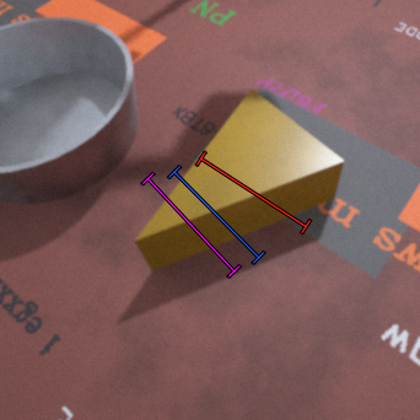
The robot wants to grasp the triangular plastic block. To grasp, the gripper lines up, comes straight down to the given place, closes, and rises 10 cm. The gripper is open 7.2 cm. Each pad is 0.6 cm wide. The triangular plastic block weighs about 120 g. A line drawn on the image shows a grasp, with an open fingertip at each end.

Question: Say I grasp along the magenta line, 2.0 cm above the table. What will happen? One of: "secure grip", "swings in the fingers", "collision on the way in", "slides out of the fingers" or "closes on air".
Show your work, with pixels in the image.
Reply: Open fingertips: (147, 178) and (234, 271)
Way in: clear.
The fingers overlap it by 1.7 cm from their tips.
Width at the pads: 2.0 cm
Once gripped, the pads press on it about 20° from head-on.
Weight: about 120 g
Center of mass: (248, 177), 4.1 cm horizontally from the middle of where it's gripped
The pads can hold that.
Answer: secure grip
